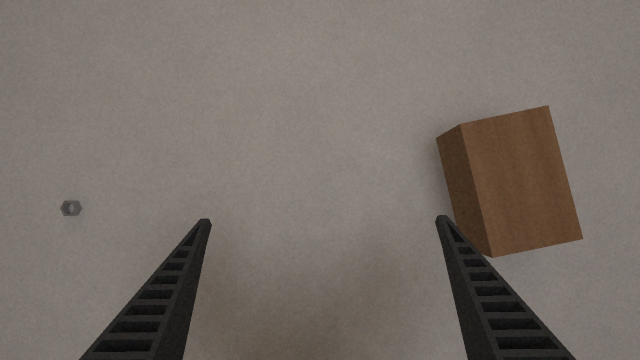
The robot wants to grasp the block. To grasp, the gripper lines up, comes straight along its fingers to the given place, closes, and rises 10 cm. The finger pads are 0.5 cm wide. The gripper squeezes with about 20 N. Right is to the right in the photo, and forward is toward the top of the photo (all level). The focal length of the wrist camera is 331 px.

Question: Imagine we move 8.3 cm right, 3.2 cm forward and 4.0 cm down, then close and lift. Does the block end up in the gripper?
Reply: Yes.

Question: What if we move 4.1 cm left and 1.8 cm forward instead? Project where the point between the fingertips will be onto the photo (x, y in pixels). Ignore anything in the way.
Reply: [235, 182]

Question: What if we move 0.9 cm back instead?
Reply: [322, 239]

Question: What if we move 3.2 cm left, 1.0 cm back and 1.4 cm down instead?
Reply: [259, 238]

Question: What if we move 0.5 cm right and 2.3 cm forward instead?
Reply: [332, 171]

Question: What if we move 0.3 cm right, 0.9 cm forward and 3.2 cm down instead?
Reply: [328, 201]

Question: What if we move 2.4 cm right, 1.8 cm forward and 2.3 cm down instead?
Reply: [368, 184]

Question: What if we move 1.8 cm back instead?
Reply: [322, 260]
